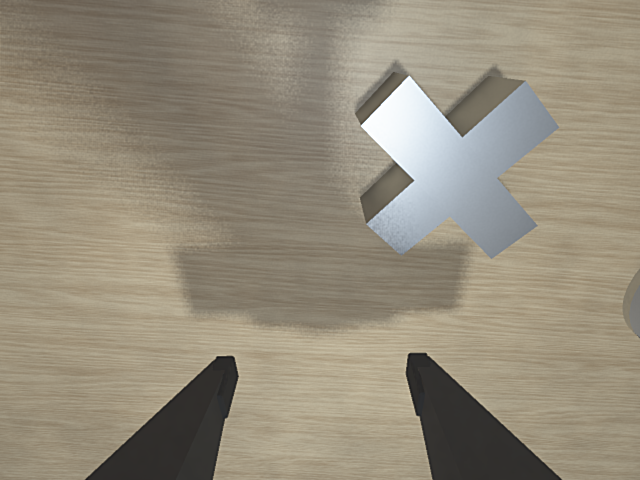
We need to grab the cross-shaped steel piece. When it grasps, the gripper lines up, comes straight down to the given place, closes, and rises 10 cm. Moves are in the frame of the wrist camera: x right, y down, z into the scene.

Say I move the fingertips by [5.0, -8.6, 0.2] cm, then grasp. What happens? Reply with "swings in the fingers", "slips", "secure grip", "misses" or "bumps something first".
secure grip
